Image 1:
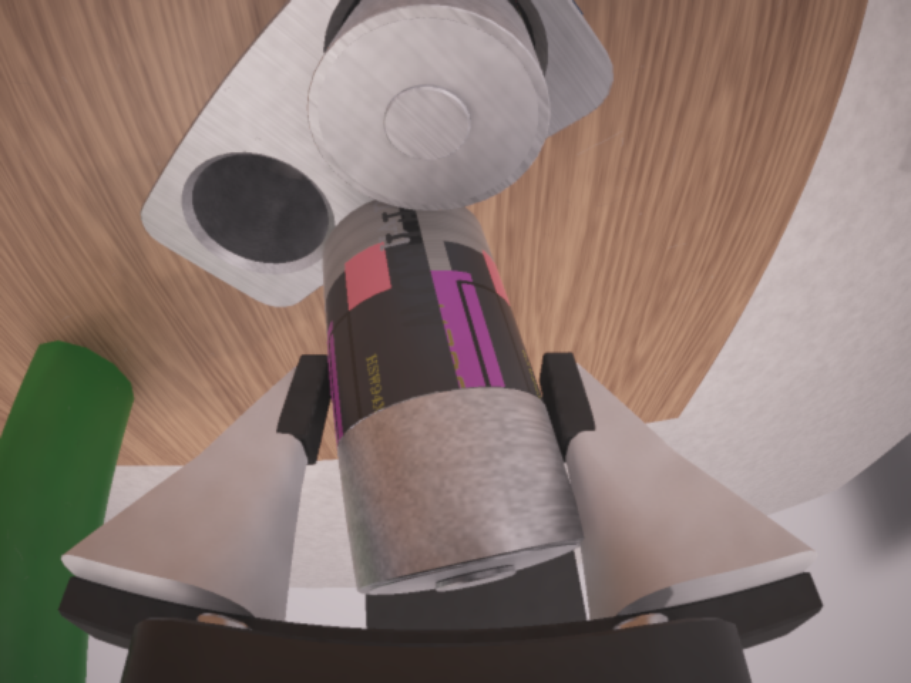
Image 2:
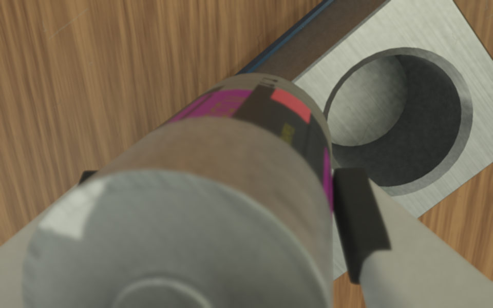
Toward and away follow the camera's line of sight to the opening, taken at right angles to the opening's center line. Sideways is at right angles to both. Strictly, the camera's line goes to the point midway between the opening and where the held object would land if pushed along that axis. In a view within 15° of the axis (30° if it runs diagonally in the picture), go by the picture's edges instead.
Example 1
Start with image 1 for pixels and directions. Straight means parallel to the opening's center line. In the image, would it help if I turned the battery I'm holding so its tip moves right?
Yes

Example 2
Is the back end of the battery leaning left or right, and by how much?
Right, 12.0°

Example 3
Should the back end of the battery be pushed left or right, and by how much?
Left, 12.0°

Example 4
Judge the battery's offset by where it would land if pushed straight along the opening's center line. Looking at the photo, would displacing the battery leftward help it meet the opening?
Yes

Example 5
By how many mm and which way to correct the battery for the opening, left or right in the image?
33.5 mm left

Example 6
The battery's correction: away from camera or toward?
Away from the camera.

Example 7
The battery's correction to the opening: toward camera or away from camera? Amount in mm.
Away from camera, 14.7 mm.
